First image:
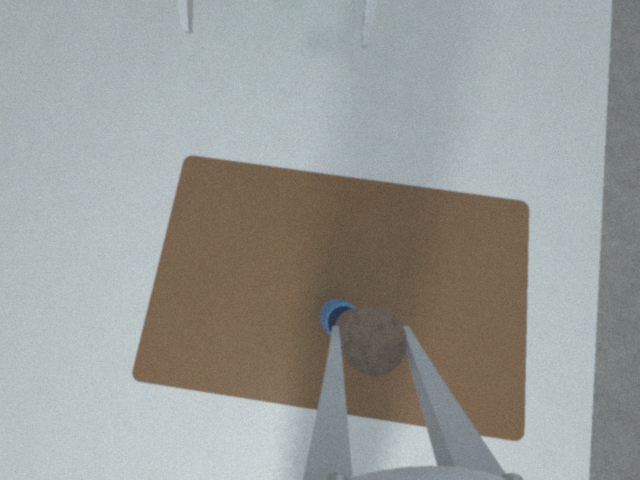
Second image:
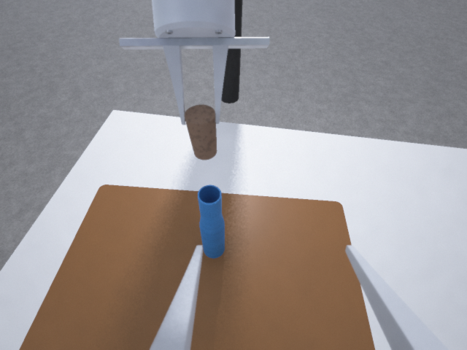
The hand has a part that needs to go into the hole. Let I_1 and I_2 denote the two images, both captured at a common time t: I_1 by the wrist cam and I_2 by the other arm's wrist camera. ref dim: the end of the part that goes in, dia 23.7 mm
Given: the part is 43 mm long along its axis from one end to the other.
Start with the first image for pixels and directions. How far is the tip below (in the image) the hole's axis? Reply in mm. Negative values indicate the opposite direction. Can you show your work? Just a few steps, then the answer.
Tip at (355, 330), hole at (344, 322)
Gap along the axis ≈ 72.3 mm
Pushed straight in, it lands at (344, 321)
Its miss has a component of 1.5 px toward the top of the picture
Scale that way ≈ 1.4 px/mm
Offset = 1.5 / 1.4 = 1.1 mm
Answer: -1.1
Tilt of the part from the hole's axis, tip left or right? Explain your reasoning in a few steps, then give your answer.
Tip at (355, 330)
30 mm back along its center line: (366, 336)
If it were straight, that would be at (363, 336)
The difference has a component of 3.2 px right
At about 2.4 px/mm, that's 3.2 / 2.4 = 1.3 mm
Its rear end leans asin(1.3 / 30) = 2° that way, so its tip points left
Answer: left
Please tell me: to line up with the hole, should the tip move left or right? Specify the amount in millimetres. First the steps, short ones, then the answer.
Tip at (355, 330), hole at (344, 322)
Gap along the axis ≈ 72.3 mm
Pushed straight in, it lands at (344, 321)
Its miss has a component of 0.5 px right
Scale that way ≈ 1.36 px/mm
Offset = 0.5 / 1.36 = 0.4 mm
Answer: left, 0.4 mm
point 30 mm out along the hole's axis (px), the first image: (347, 325)
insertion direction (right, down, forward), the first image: [0.00, 0.19, 0.98]
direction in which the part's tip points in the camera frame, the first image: [-0.04, 0.19, 0.98]
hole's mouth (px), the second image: (209, 194)
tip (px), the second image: (205, 151)
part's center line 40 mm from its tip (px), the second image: (200, 117)
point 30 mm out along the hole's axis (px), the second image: (208, 178)
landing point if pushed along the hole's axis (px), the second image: (209, 195)
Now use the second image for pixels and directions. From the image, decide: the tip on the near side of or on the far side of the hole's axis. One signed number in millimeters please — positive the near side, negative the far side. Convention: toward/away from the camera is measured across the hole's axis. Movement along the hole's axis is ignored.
+1.1
